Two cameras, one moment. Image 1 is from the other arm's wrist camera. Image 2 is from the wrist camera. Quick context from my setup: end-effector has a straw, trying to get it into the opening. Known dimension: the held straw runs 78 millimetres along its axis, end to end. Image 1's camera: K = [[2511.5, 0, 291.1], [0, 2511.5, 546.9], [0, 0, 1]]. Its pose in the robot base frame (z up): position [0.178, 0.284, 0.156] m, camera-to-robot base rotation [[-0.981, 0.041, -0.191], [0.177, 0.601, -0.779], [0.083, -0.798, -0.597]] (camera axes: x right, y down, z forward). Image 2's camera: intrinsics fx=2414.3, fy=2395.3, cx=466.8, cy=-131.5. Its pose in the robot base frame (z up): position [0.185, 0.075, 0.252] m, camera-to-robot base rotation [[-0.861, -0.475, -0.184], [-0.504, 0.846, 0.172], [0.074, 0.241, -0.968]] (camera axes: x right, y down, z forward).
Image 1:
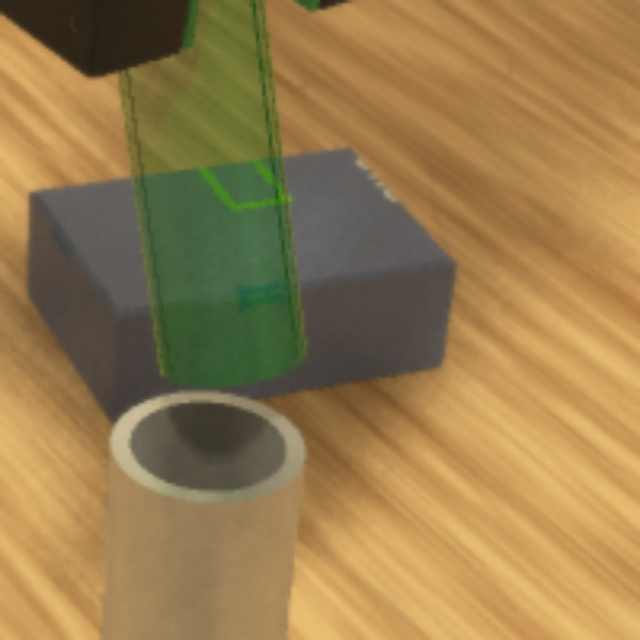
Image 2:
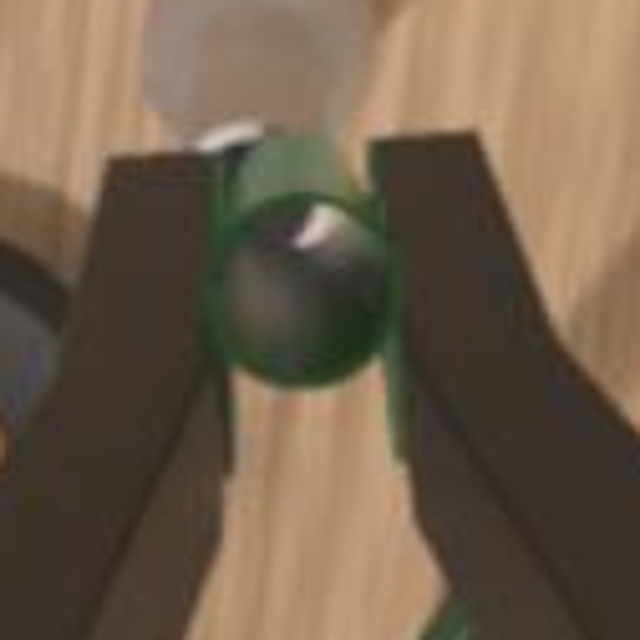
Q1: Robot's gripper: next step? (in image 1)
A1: Swing the straw's back end 12° right and 14° to the near side, pivoting on its tip. Move the straw 1 mm left and 4 mm to the near side. Then slide it straight in.
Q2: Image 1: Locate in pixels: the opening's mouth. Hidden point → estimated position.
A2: (208, 445)
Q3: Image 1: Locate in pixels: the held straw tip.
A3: (233, 361)
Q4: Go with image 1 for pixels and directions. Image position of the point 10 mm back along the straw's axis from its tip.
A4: (215, 222)
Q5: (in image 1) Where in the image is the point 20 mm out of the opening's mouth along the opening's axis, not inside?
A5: (228, 190)
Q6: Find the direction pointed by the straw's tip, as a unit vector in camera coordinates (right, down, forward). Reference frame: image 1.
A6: [0.12, 0.91, 0.39]
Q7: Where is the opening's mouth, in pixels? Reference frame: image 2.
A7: (253, 197)
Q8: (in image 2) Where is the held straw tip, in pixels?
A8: (296, 190)
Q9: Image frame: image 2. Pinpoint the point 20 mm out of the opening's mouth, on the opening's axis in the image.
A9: (250, 293)
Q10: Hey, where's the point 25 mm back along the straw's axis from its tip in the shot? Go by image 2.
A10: (298, 213)
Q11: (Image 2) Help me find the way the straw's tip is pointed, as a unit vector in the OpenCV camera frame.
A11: [-0.07, 0.07, 0.99]
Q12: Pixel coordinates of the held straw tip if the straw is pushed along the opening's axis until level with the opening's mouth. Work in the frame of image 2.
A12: (296, 171)
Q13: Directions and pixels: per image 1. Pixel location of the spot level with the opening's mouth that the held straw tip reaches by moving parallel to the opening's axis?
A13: (229, 413)
